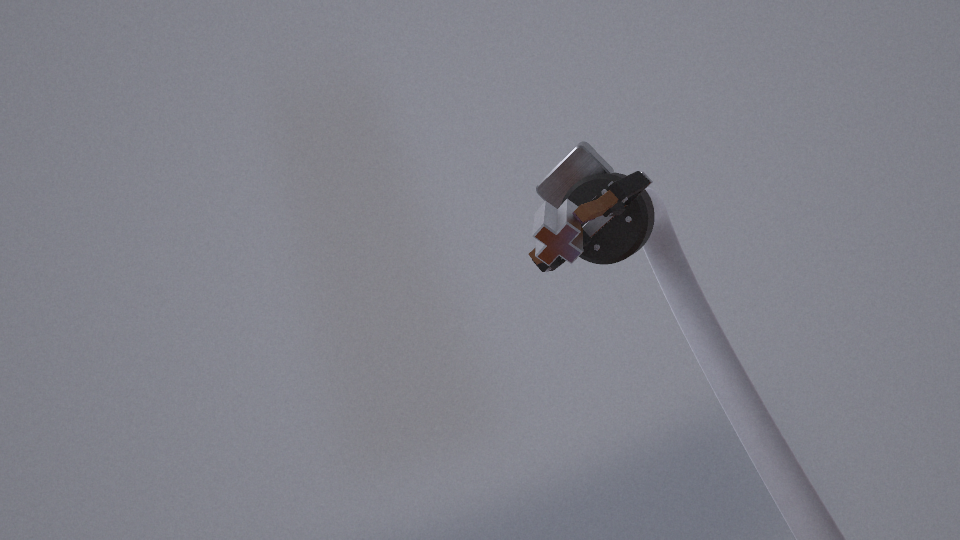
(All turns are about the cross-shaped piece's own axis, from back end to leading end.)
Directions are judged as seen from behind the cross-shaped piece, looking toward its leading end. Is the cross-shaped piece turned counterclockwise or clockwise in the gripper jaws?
Clockwise
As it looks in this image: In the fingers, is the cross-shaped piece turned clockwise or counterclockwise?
Counterclockwise
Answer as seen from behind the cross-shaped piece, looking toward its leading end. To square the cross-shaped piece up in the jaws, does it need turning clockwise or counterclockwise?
Counterclockwise
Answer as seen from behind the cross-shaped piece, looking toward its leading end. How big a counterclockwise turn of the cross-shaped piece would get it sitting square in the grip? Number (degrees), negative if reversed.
+5
